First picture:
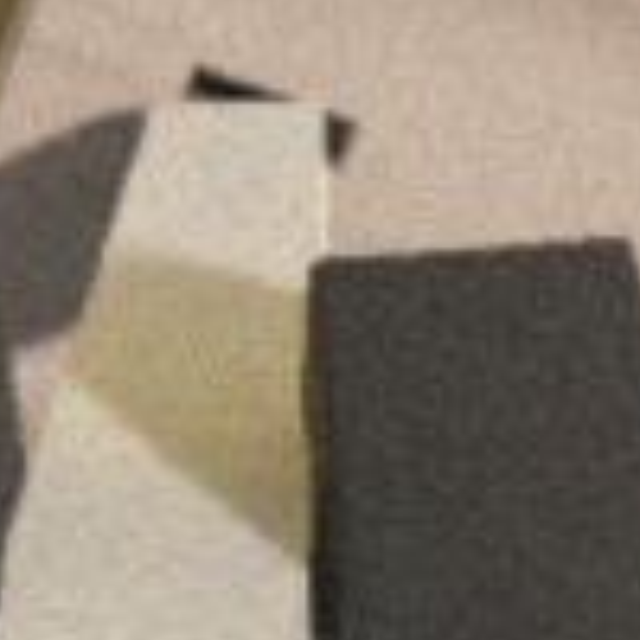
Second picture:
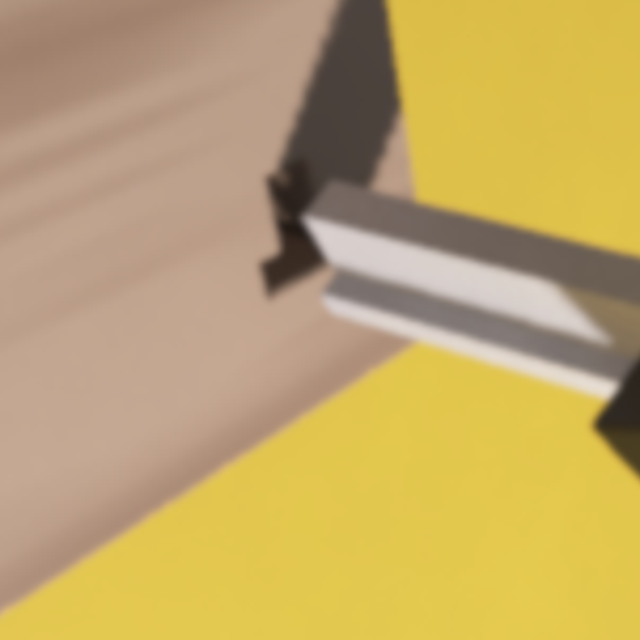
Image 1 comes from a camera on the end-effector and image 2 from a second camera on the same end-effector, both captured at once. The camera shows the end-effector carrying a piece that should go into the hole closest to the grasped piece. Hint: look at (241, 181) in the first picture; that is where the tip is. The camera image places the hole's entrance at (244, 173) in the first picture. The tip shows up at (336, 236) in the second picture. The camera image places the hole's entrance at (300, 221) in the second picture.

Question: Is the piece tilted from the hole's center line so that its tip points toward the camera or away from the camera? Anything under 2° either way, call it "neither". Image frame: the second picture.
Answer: Toward
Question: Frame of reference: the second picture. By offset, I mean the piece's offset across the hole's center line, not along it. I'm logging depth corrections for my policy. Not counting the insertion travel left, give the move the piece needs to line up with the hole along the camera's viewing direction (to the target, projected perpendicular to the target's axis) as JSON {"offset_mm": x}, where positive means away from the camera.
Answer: {"offset_mm": -0.7}
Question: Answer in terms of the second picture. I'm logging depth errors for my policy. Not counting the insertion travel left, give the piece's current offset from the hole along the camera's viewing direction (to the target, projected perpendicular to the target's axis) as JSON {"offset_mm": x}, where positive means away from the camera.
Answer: {"offset_mm": 0.7}
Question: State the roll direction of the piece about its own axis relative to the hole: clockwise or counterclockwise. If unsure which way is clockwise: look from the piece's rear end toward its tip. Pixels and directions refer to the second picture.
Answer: Counterclockwise
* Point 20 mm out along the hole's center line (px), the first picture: (244, 330)
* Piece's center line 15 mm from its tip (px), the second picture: (506, 283)
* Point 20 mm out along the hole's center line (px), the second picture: (515, 283)
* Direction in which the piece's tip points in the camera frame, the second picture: [-0.84, -0.30, 0.44]
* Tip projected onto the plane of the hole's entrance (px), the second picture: (305, 227)
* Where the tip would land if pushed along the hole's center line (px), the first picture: (241, 159)
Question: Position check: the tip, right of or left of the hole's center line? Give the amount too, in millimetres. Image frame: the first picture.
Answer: 0.1 mm left
